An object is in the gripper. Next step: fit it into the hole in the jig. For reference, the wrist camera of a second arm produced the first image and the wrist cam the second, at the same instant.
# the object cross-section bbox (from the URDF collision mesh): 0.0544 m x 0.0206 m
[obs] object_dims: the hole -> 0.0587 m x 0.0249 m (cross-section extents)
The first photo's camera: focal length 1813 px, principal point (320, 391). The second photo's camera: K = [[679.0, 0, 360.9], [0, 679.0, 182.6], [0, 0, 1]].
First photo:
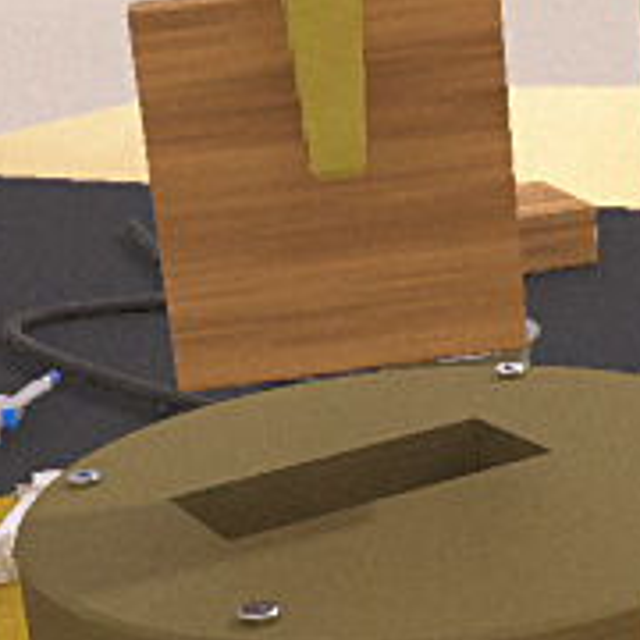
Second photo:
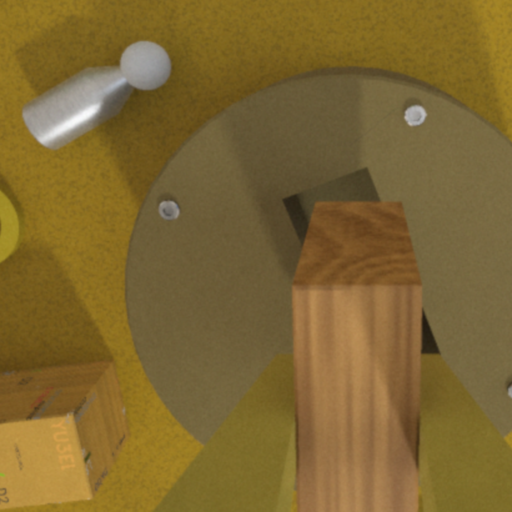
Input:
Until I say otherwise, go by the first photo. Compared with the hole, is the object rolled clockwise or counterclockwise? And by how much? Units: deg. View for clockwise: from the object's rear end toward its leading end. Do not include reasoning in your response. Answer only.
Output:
Clockwise, 21 degrees
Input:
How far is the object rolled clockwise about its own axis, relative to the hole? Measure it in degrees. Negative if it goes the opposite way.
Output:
21
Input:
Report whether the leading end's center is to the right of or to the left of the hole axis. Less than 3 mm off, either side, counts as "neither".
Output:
neither
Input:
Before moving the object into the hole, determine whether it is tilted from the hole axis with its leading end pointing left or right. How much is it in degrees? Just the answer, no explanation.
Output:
0 degrees
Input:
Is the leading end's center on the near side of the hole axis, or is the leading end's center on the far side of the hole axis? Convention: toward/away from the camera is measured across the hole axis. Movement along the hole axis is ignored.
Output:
Near side
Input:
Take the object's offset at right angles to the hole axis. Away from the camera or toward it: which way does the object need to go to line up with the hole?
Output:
away
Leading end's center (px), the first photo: (347, 355)
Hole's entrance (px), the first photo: (361, 474)
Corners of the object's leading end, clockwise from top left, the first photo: (180, 361), (500, 319), (524, 348), (183, 393)
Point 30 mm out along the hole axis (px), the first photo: (342, 297)
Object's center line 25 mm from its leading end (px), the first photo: (330, 201)
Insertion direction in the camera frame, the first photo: [0.11, 0.95, 0.29]
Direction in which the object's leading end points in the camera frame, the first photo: [0.11, 0.95, 0.28]
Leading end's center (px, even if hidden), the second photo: (358, 307)
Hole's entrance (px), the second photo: (363, 279)
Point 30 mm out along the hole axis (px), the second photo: (363, 323)
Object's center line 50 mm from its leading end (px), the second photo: (357, 416)
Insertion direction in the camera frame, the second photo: [0.00, -0.21, 0.98]
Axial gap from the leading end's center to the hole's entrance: 20.8 mm
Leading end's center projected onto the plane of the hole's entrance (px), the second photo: (359, 278)
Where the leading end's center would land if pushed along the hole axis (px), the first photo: (360, 477)
